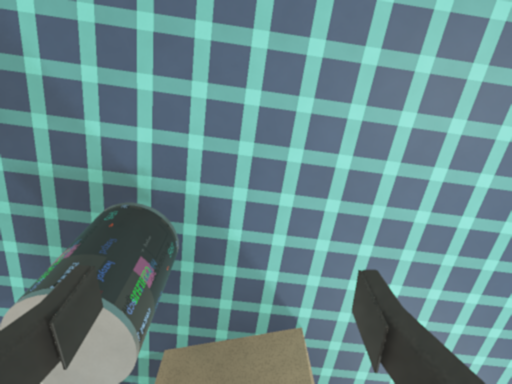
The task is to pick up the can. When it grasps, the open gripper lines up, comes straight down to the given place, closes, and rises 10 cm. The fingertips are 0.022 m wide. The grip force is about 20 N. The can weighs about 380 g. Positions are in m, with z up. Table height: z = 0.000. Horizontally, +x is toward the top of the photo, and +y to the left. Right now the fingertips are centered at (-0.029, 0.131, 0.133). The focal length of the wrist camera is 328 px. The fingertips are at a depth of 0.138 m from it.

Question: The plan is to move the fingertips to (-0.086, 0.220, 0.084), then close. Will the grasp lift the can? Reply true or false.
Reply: true
